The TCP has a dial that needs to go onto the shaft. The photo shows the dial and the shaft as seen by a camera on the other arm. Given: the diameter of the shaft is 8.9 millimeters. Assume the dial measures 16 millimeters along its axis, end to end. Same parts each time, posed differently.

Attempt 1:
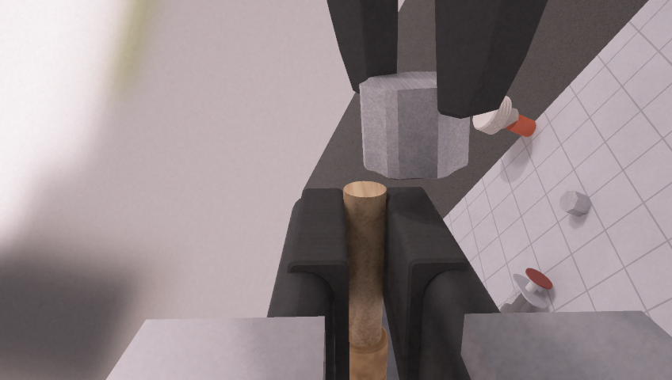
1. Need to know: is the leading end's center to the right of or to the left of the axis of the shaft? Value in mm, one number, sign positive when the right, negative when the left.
10
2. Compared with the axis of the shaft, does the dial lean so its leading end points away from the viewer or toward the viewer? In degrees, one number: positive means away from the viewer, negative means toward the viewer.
1
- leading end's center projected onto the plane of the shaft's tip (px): (412, 195)
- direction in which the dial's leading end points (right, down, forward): [0.07, 0.92, 0.39]
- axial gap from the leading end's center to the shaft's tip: 7 mm

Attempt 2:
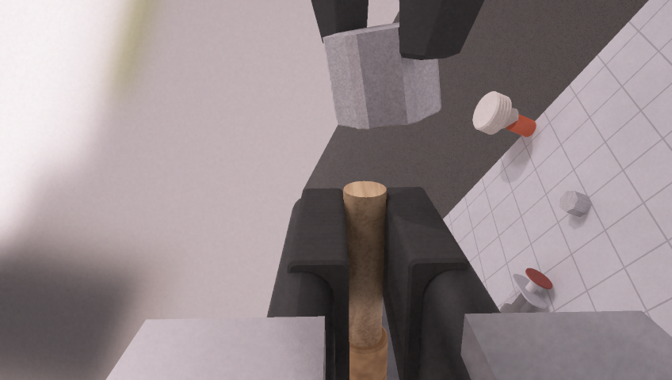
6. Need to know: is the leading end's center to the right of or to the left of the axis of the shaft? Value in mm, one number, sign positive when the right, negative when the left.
4
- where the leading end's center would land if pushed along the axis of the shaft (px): (385, 191)
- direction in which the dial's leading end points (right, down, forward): [0.16, 0.91, 0.38]
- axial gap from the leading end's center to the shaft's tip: 16 mm

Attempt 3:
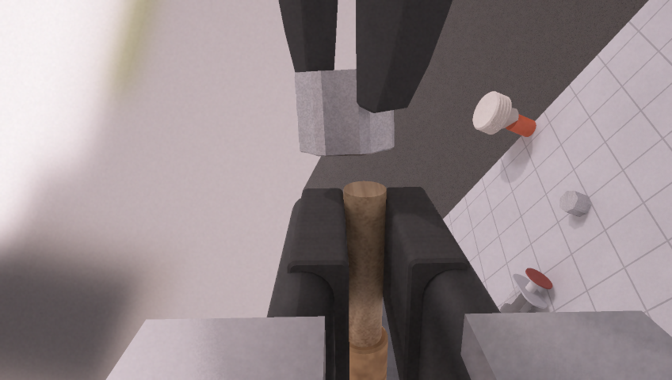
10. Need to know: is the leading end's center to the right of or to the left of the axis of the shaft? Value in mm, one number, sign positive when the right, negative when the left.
-4
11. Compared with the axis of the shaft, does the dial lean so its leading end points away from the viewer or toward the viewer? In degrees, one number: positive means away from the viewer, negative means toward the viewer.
-8
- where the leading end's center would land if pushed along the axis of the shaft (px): (347, 182)
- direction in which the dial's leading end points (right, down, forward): [0.05, 0.96, 0.26]
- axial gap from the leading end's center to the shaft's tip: 8 mm

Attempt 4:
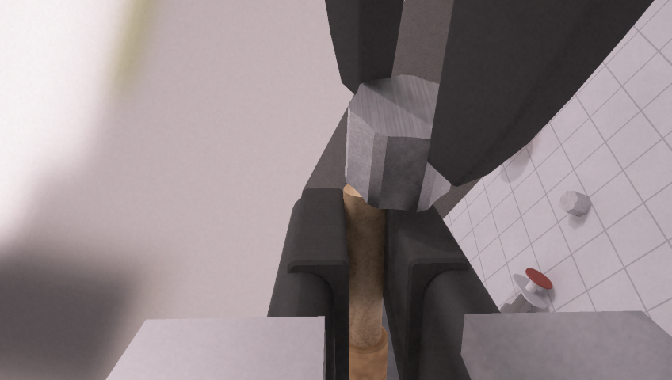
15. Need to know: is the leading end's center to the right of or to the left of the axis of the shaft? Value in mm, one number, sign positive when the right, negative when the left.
6
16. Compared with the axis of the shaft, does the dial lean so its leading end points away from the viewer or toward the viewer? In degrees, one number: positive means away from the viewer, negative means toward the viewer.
20
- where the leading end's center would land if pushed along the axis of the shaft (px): (396, 202)
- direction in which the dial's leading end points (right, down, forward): [-0.03, 0.73, 0.69]
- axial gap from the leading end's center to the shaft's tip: 5 mm

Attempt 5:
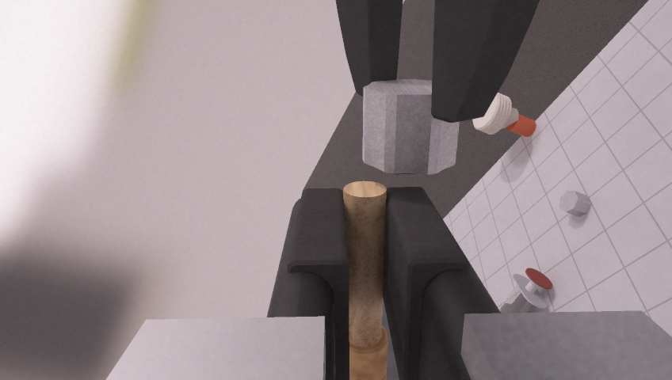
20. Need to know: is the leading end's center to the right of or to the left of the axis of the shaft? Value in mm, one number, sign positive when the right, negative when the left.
9
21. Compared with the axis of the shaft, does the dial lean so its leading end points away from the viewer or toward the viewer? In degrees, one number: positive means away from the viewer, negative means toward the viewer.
0
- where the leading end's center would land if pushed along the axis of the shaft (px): (407, 178)
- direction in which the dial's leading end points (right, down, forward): [0.01, 0.92, 0.39]
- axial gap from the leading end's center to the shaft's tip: 4 mm

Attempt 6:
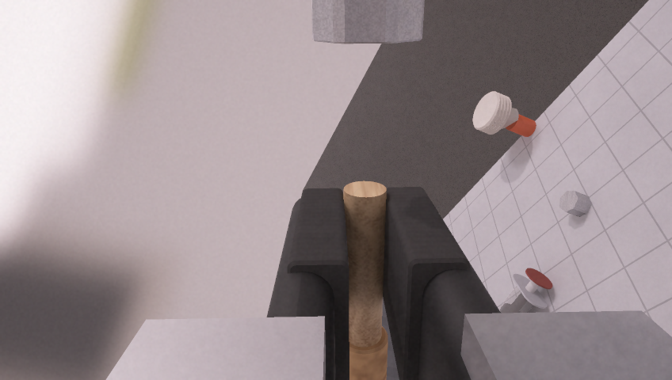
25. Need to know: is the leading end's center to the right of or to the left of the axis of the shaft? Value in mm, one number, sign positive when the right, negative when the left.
0
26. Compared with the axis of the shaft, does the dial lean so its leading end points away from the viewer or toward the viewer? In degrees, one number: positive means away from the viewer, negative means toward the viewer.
0
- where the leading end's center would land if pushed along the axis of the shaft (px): (364, 188)
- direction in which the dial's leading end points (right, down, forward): [0.01, 0.92, 0.39]
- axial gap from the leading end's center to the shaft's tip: 29 mm
